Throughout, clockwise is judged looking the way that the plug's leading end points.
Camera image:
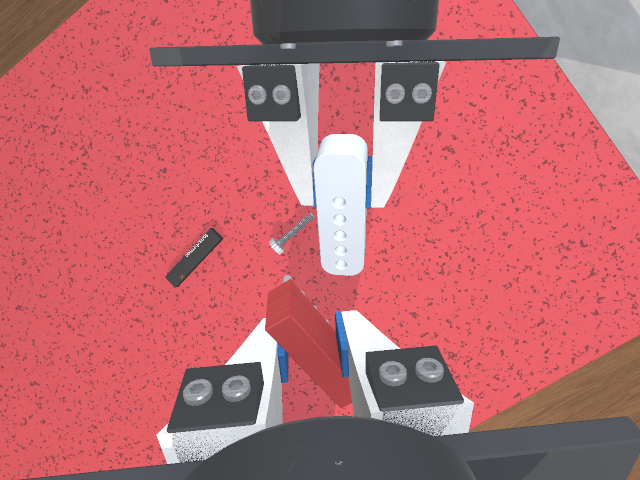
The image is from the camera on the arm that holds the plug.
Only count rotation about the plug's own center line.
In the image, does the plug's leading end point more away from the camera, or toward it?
Away
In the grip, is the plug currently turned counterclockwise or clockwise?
Counterclockwise
